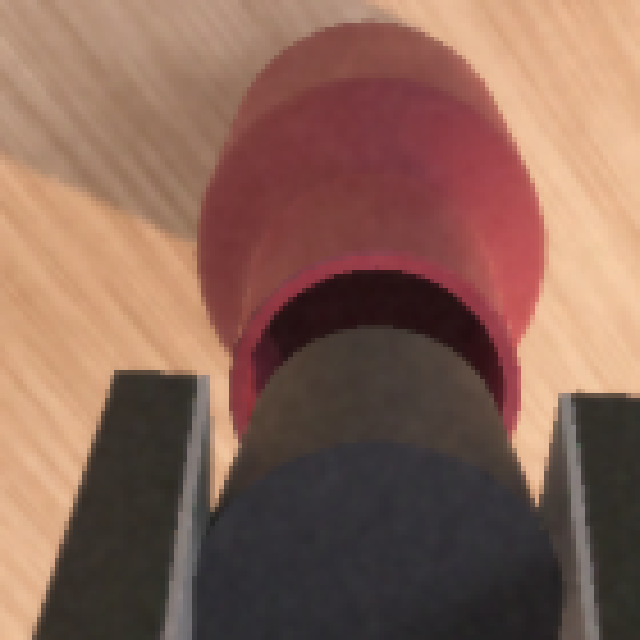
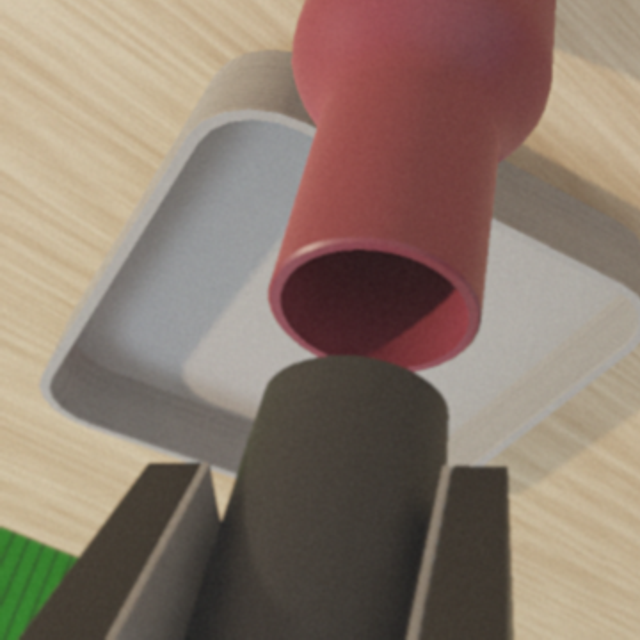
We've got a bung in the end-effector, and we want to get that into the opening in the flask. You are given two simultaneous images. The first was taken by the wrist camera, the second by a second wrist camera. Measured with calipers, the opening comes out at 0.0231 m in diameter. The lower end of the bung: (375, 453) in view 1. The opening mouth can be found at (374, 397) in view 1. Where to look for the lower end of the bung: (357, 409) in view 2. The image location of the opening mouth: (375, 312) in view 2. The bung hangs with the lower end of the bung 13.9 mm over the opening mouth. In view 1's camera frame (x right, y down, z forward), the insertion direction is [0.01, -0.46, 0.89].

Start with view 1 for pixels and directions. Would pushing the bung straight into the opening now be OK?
Yes. It's lined up and straight, so guide it straight in.
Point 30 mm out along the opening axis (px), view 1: (378, 534)
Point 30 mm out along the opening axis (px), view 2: (329, 542)
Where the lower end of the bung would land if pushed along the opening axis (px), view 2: (376, 313)
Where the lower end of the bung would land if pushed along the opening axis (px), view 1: (373, 396)
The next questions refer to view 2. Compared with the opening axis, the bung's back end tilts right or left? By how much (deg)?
Right, 1°
